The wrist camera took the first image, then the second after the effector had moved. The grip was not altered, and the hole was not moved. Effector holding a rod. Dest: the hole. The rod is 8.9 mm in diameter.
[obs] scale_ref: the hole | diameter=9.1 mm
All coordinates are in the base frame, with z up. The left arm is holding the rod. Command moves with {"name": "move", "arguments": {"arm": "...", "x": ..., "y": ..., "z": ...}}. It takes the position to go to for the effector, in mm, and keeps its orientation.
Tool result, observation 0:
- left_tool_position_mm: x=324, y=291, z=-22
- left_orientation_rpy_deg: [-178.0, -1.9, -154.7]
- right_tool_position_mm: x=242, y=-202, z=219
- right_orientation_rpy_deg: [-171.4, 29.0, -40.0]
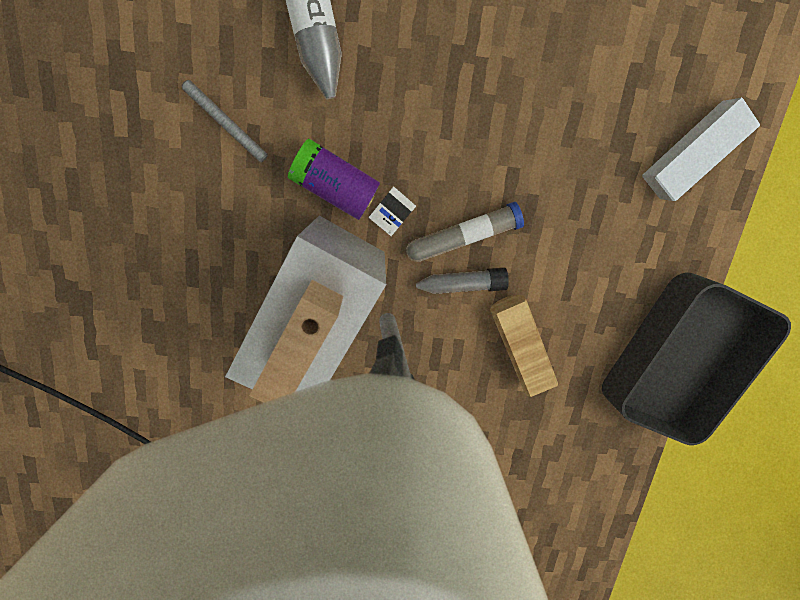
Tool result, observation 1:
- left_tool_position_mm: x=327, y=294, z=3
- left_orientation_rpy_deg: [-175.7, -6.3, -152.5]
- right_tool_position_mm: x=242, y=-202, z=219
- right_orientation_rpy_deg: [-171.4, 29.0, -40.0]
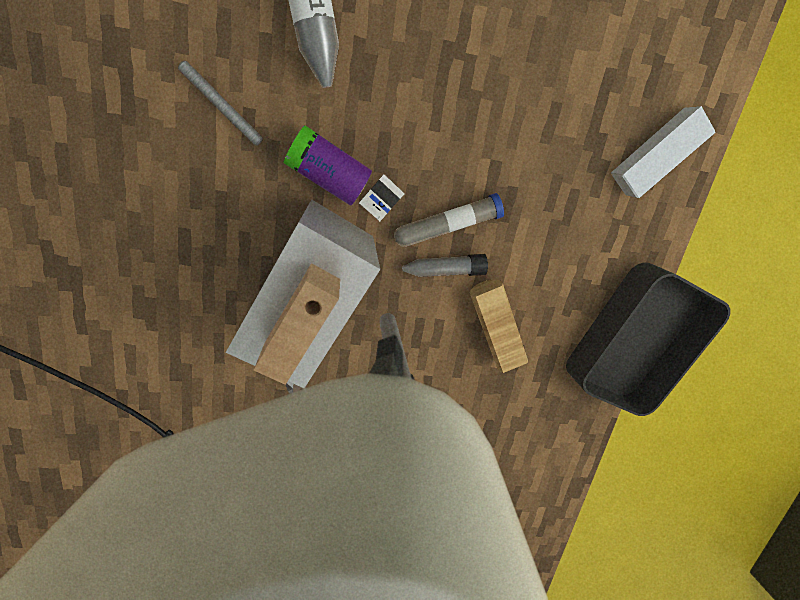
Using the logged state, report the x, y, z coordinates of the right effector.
x=242, y=-202, z=219
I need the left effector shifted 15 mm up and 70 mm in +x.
{"name": "move", "arguments": {"arm": "left", "x": 397, "y": 294, "z": 18}}
